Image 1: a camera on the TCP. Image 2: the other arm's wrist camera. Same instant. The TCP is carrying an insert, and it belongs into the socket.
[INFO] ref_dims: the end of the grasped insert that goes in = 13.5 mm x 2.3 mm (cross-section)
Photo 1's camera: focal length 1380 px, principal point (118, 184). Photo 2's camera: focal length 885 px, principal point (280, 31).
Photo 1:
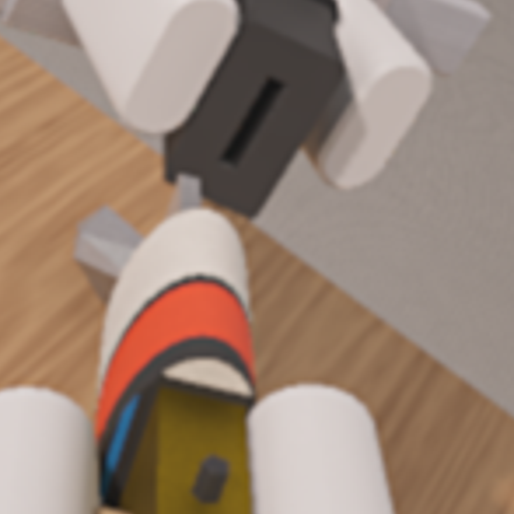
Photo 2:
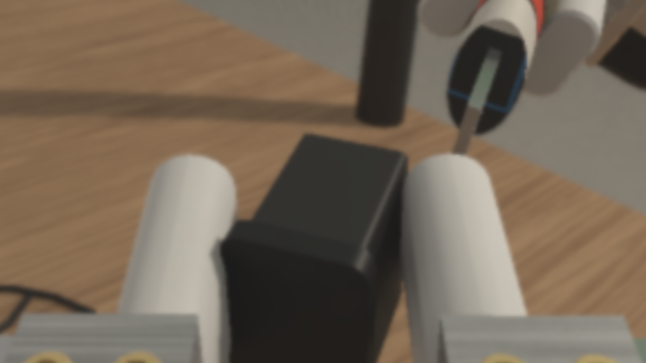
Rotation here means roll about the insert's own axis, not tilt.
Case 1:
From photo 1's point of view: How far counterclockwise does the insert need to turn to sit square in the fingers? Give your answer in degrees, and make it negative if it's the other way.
16
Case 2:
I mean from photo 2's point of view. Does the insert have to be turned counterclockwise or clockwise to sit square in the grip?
clockwise
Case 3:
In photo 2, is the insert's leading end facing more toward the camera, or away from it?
toward
